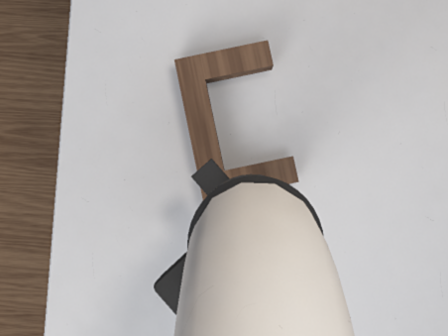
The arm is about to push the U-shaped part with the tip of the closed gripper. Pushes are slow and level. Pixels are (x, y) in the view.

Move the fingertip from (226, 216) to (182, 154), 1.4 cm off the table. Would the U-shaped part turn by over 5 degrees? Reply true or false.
true
